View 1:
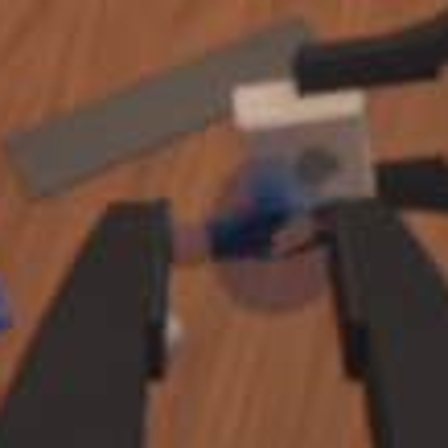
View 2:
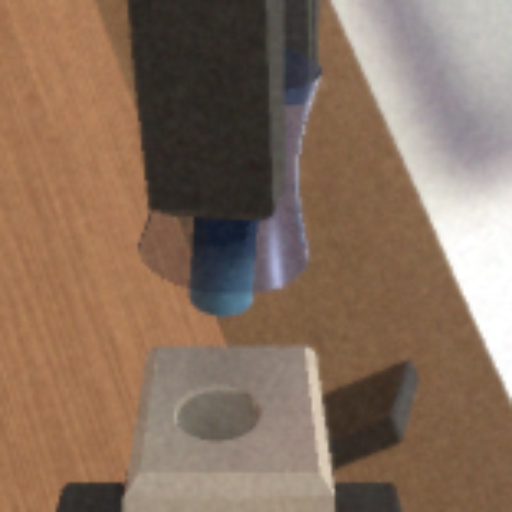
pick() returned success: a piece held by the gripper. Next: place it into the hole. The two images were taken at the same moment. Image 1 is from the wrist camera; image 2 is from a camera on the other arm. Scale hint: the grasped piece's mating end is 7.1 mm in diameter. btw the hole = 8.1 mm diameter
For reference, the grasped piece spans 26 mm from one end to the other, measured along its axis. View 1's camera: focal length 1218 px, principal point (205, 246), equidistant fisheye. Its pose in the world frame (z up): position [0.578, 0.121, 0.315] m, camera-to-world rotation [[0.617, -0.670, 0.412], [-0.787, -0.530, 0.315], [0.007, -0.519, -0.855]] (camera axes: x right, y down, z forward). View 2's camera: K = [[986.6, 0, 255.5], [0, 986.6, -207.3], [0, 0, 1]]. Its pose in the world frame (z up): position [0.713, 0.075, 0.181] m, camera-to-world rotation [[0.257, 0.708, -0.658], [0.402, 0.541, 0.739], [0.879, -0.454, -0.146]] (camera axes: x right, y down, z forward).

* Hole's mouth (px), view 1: (316, 167)
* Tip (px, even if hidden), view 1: (267, 192)
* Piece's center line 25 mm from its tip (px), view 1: (274, 259)
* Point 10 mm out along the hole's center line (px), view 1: (321, 194)
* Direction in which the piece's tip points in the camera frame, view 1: [0.00, -0.46, 0.89]
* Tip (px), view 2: (220, 299)
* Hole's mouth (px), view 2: (217, 412)
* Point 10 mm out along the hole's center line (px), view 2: (218, 314)
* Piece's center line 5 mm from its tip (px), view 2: (223, 254)
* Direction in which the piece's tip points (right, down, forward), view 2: [-0.07, 1.00, 0.02]
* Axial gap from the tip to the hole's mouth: 7 mm
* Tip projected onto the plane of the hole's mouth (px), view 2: (219, 358)
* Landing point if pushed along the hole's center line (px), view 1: (265, 175)
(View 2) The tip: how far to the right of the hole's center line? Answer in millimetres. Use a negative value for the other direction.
0
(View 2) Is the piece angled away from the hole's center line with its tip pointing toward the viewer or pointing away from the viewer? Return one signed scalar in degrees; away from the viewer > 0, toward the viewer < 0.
1
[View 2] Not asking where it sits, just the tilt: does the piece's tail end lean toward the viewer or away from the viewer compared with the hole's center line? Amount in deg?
Toward, 1 deg
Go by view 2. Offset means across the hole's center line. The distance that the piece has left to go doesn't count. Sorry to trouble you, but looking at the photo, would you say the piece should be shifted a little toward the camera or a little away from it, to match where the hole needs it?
toward
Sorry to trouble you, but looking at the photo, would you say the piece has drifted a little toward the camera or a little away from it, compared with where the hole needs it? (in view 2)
away
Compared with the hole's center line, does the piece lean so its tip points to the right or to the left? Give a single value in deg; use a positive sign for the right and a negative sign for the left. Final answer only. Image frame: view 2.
-3
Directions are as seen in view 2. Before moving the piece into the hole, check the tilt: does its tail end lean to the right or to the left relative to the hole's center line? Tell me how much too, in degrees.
Right, 3 deg
